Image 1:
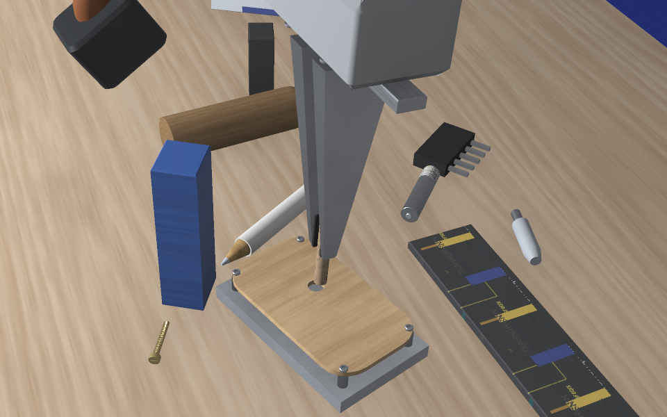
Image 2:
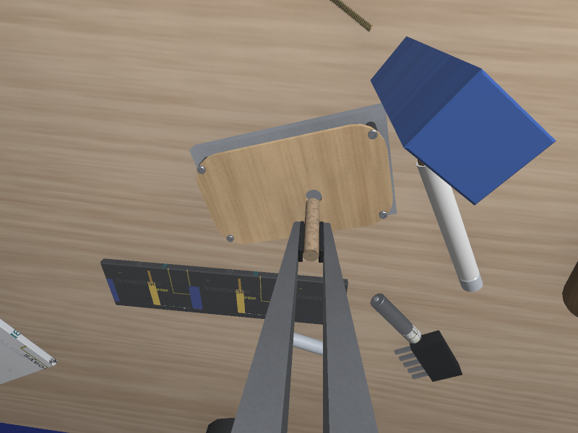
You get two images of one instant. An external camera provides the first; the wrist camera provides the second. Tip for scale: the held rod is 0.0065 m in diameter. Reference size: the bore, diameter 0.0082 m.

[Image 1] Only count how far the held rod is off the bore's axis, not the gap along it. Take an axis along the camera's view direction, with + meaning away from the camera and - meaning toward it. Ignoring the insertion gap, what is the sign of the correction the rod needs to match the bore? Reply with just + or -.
-
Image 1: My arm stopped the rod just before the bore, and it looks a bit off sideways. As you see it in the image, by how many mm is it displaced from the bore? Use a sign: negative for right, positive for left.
-2 mm
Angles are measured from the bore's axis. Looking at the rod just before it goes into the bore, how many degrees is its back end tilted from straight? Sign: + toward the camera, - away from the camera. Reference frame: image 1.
-4°
